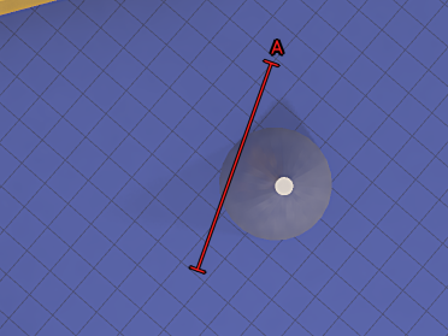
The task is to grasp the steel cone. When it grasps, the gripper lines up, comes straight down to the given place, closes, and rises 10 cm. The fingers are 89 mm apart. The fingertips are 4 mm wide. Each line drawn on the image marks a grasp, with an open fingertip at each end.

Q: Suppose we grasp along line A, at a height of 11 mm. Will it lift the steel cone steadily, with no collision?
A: No.
